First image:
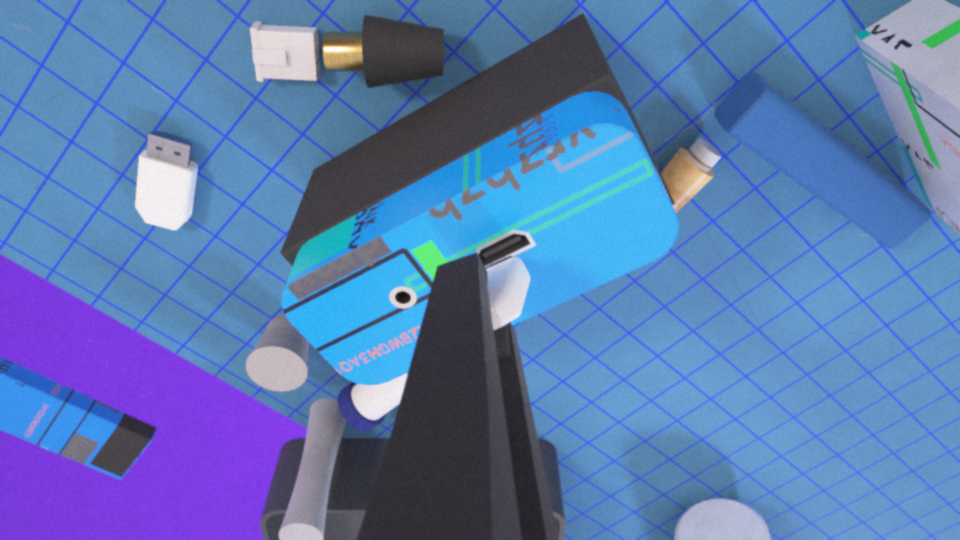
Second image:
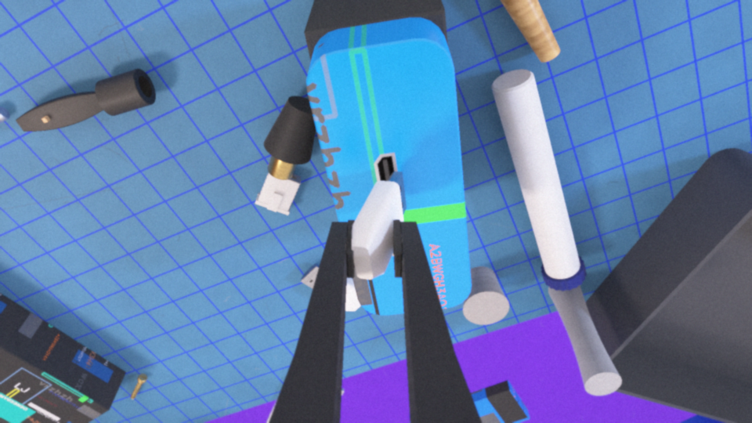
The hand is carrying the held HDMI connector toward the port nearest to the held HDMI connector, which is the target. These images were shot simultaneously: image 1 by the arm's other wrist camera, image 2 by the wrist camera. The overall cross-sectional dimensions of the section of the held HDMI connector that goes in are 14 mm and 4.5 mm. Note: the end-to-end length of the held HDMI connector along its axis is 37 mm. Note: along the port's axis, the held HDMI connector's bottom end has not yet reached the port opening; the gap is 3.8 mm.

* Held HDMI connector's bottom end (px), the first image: [497, 270]
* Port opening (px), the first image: [501, 248]
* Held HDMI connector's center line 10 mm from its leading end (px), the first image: [492, 283]
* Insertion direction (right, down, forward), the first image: [-0.01, -0.58, 0.82]
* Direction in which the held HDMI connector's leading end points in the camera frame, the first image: [0.16, -0.33, 0.93]
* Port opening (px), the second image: [387, 176]
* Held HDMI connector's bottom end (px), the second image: [398, 189]
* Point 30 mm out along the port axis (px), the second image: [389, 231]
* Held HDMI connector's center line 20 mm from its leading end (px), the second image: [380, 226]
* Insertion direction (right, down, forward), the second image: [-0.01, -0.58, 0.82]
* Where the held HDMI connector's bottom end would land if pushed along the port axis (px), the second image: [397, 182]
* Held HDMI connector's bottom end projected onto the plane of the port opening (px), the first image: [497, 262]

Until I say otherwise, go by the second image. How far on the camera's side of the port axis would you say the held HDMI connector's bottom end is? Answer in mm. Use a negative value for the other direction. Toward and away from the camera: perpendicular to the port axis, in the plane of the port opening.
-2.9

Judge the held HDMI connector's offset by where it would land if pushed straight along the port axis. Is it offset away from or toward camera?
Away

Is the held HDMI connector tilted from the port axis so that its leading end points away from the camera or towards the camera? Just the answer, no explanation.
Towards

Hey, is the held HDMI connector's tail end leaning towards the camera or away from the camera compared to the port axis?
Away

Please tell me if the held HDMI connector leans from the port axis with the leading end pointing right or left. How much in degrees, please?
18 degrees right

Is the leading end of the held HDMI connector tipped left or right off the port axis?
Right

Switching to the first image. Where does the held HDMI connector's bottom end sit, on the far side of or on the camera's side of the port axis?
Far side

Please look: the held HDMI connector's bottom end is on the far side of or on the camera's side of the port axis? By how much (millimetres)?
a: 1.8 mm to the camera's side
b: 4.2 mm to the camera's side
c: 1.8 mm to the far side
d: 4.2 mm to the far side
d
